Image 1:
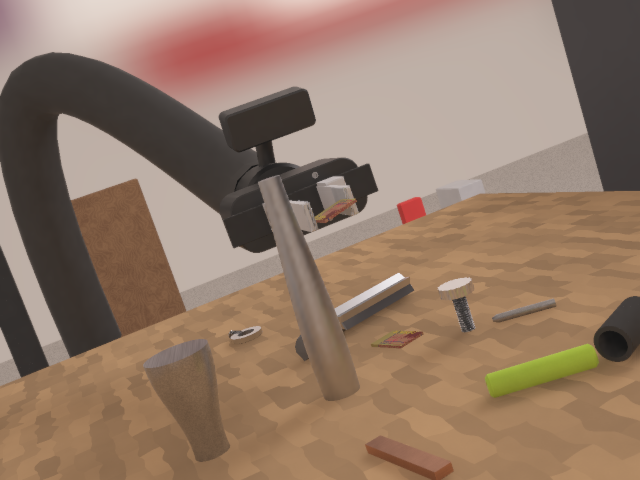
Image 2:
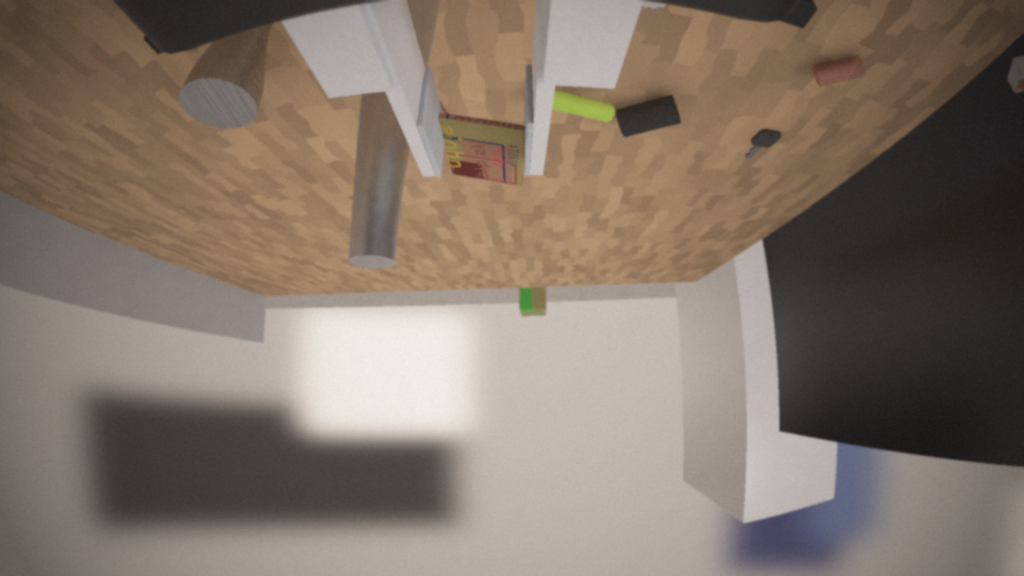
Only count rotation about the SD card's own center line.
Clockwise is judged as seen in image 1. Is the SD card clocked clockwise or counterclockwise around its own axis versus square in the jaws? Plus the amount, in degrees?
Counterclockwise, 12°
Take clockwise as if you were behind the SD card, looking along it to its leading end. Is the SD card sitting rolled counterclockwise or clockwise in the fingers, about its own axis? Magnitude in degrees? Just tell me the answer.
Clockwise, 12°
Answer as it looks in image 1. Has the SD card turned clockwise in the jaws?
No
